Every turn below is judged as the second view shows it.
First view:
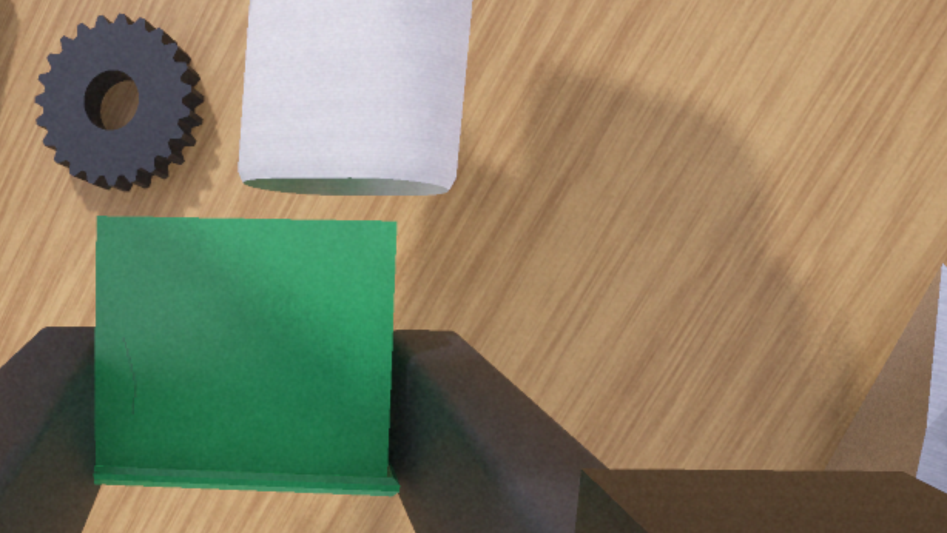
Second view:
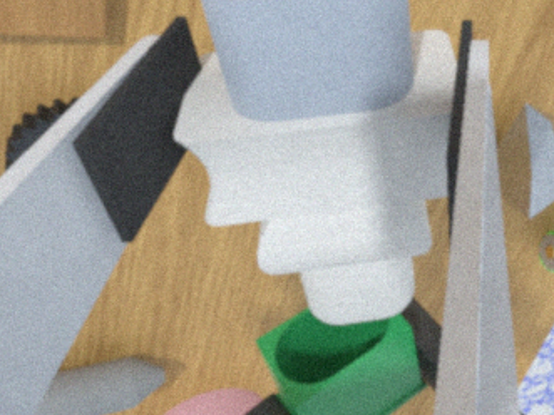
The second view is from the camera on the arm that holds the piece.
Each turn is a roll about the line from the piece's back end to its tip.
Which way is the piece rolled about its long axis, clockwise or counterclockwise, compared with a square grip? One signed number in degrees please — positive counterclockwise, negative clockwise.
13.1
